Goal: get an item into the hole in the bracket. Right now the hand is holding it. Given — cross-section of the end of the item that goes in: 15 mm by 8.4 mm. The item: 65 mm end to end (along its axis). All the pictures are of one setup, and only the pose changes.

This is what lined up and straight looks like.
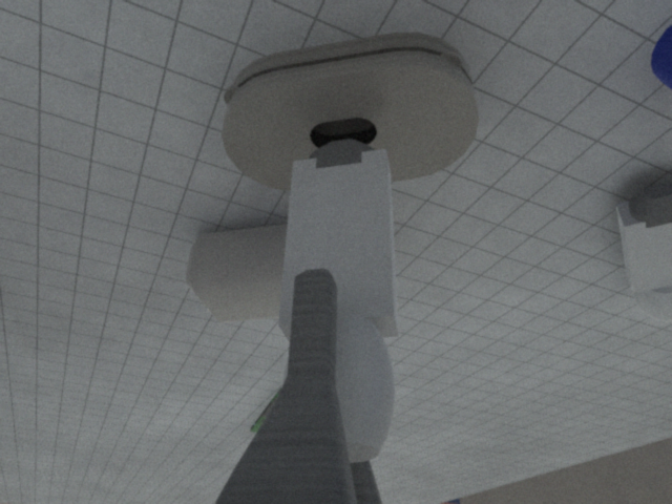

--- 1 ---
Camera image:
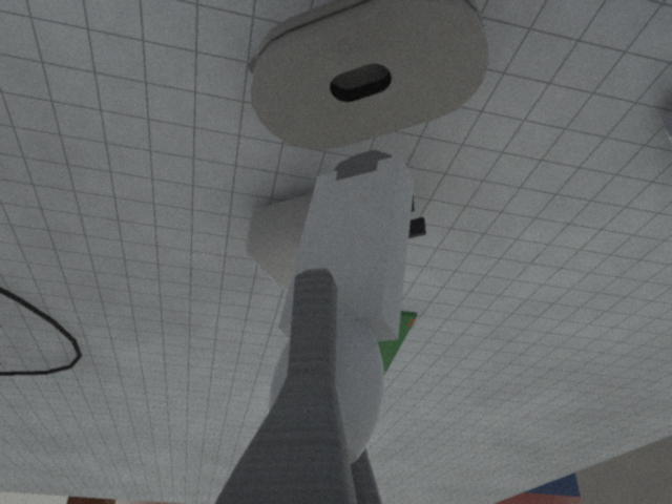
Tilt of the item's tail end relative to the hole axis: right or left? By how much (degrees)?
Left, 8°

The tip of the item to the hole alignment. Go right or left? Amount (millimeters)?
Left, 2 mm

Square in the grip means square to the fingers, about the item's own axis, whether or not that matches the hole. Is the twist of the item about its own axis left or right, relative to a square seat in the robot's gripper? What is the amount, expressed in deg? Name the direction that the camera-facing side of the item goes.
Left, 15°
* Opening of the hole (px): (360, 83)
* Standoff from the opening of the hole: 20 mm

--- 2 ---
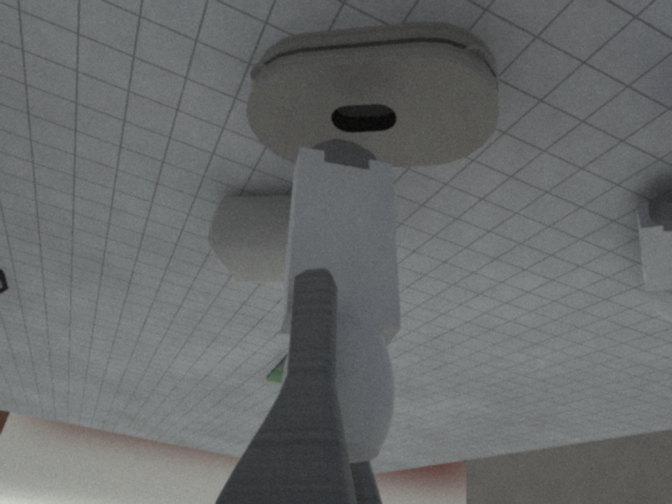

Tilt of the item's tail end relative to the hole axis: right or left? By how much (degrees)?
Right, 6°

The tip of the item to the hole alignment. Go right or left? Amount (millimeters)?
Right, 4 mm

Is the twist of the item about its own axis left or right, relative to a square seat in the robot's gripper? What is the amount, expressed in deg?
Right, 25°
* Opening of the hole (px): (363, 118)
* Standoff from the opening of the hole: 9 mm

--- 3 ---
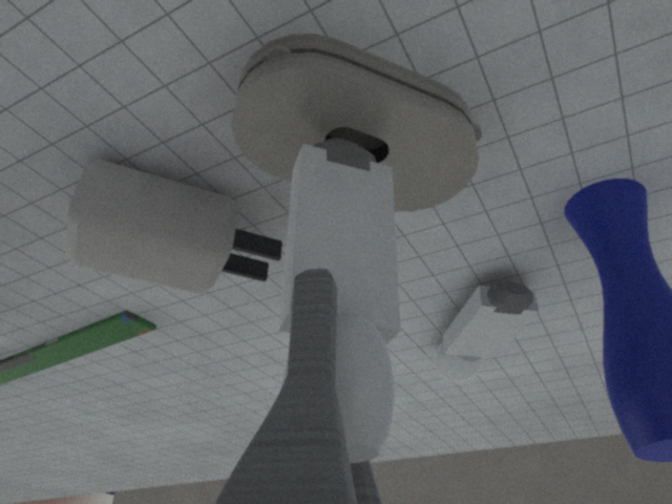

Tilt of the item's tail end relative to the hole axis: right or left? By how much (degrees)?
0°

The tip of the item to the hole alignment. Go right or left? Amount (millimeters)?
Right, 3 mm

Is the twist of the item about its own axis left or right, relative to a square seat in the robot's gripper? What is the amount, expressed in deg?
Right, 30°
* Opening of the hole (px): (357, 146)
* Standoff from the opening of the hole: 2 mm

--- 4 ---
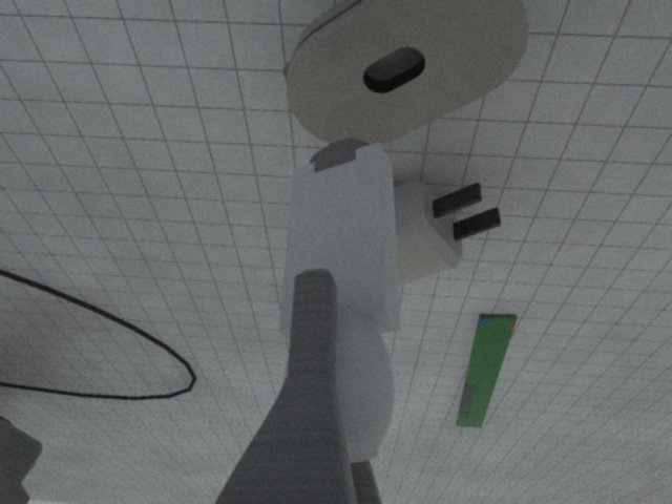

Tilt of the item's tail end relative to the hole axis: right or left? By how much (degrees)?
Right, 3°

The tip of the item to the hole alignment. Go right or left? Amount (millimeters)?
Right, 10 mm

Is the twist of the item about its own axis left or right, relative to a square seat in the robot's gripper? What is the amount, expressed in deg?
Left, 13°
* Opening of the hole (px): (393, 71)
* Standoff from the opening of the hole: 18 mm

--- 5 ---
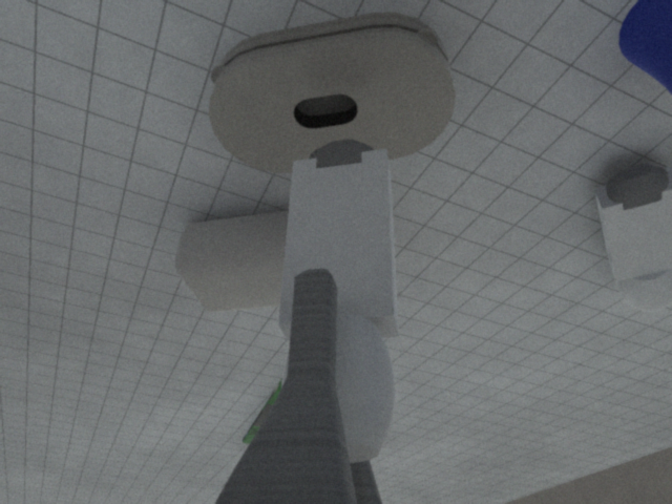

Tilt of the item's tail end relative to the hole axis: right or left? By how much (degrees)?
0°

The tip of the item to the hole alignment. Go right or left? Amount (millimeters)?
Left, 4 mm

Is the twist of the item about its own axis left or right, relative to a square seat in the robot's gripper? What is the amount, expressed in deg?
0°
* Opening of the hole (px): (325, 112)
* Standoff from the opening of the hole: 12 mm

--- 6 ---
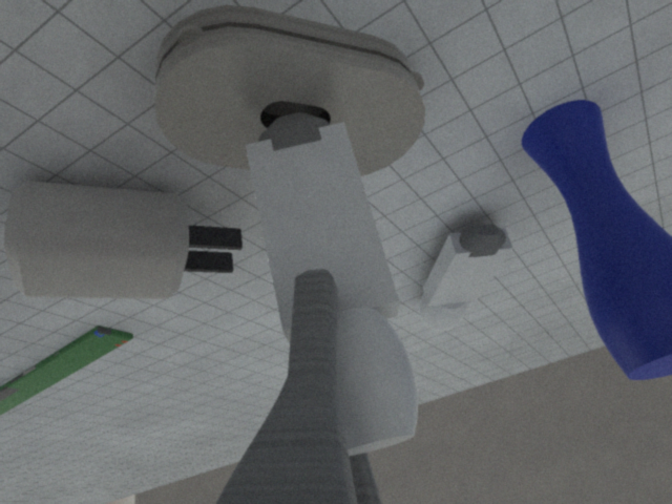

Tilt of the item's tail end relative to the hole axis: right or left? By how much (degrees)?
Right, 4°

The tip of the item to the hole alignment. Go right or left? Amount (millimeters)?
Right, 1 mm

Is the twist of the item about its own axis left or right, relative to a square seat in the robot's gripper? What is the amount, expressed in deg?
Right, 6°
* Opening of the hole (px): (296, 119)
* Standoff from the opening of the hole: 2 mm

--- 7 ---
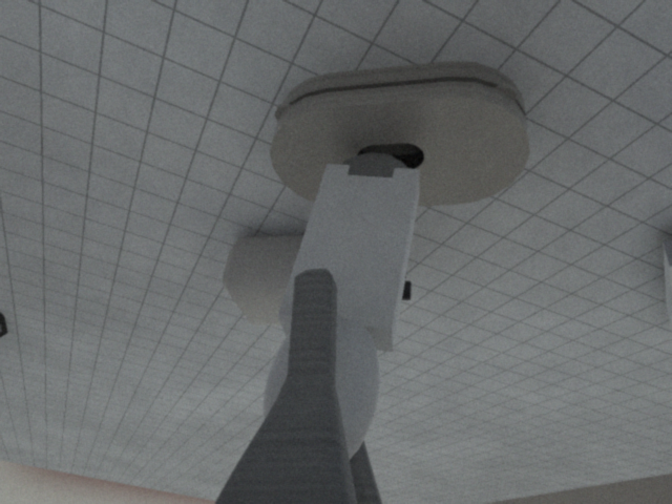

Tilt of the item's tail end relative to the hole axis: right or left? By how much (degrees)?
Left, 6°

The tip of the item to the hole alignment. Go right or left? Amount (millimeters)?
Right, 3 mm

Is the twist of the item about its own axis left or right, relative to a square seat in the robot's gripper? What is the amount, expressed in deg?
Right, 4°
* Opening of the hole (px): (390, 158)
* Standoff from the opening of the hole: 1 mm
